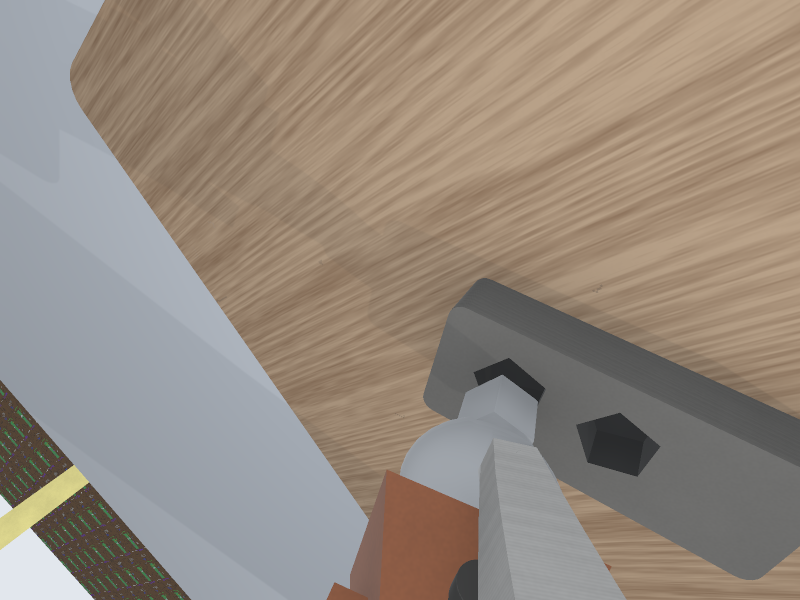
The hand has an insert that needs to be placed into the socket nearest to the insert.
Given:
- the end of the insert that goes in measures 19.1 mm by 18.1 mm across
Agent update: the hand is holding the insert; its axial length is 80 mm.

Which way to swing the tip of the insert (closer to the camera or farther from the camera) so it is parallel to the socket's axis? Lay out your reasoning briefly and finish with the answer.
If it were straight, the insert would be seen about 43° from end-on
It's seen about 36° from end-on
Its tail end leans 43 - 36 = 7° closer to the camera, so its tip points farther from the camera
Final answer: closer

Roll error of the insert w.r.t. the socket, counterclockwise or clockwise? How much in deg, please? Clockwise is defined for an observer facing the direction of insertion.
clockwise, 1 degree

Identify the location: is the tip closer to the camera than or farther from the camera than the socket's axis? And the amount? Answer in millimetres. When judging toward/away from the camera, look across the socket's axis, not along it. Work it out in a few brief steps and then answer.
Tip at (501, 404), socket at (508, 390)
Gap along the axis ≈ 4.4 mm
Pushed straight in, it lands at (506, 394)
Its miss has a component of 5.1 px farther from the camera
Scale that way ≈ 2.73 px/mm
Offset = 5.1 / 2.73 = 1.9 mm
Final answer: farther, 1.9 mm

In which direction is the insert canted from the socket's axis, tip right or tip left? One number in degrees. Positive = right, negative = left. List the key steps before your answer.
Tip at (501, 404)
50 mm back along its center line: (469, 561)
If it were straight, that would be at (418, 557)
The difference has a component of 46.6 px right
At about 5.47 px/mm, that's 46.6 / 5.47 = 8.5 mm
Its tail end leans asin(8.5 / 50) = 10° that way, so its tip points left
Final answer: -10
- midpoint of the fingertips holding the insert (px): (470, 526)
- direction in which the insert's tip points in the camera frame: [0.27, -0.41, 0.87]
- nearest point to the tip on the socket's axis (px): (503, 399)
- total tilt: 12 degrees
